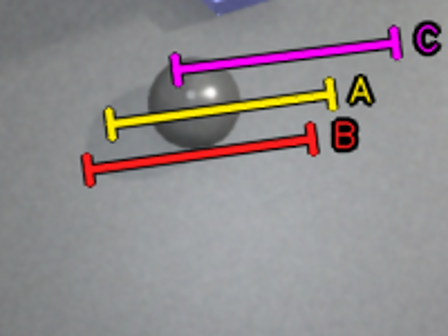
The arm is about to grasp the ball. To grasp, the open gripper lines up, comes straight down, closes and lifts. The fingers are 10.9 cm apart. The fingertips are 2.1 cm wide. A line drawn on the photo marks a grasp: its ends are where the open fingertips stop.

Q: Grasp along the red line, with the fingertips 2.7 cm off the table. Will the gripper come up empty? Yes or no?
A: Yes
